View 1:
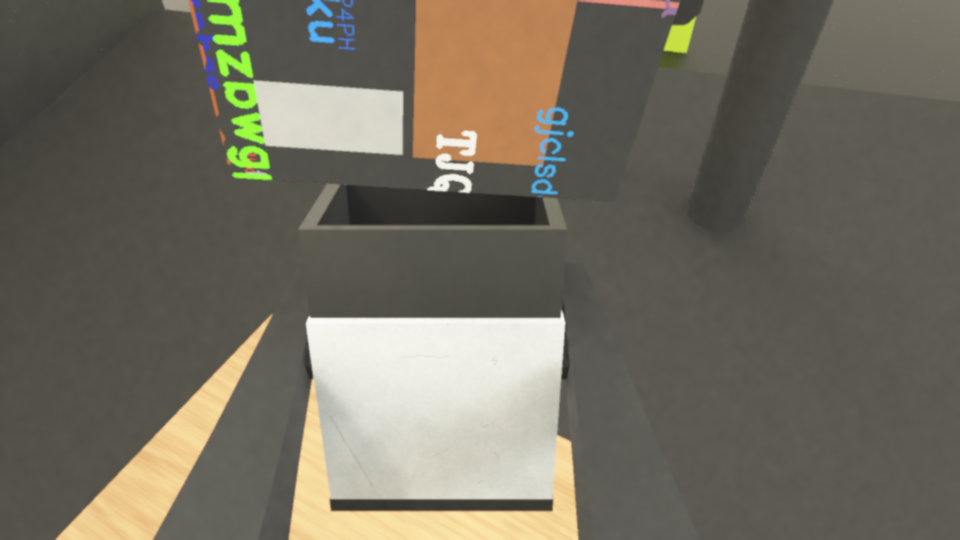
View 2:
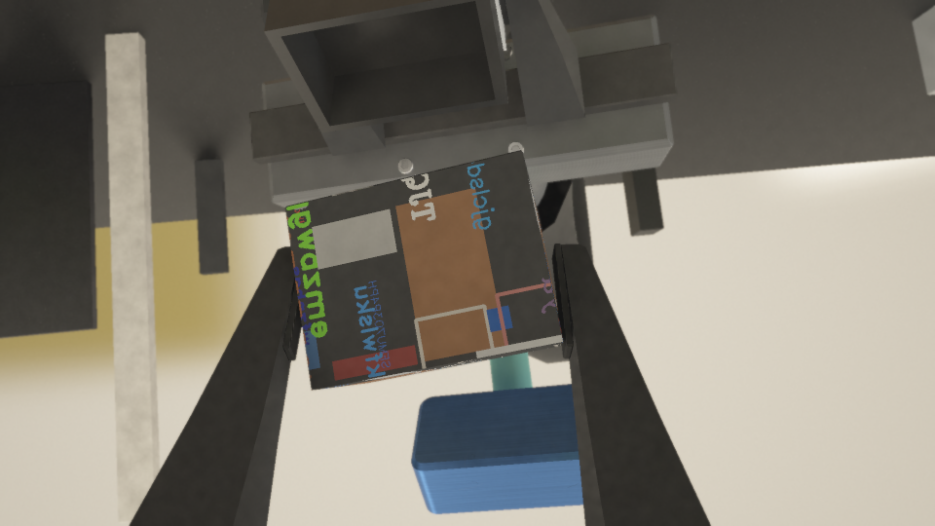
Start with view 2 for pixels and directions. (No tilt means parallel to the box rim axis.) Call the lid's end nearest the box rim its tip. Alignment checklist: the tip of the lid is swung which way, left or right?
left
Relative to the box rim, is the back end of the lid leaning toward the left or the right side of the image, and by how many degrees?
Toward the right side, 11 degrees
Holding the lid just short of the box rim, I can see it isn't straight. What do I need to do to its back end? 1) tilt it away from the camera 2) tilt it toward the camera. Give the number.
2
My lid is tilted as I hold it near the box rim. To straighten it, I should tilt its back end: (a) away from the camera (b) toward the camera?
b
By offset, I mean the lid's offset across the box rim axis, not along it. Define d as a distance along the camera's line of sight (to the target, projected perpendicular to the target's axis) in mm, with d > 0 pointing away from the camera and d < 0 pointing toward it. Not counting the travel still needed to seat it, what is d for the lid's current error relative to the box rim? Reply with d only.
16.3
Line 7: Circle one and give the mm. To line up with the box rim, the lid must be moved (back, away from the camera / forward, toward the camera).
Forward, toward the camera, 16.3 mm
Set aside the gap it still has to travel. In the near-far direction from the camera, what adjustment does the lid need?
Move it nearer the camera.
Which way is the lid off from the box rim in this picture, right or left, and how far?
Right, 5.3 mm
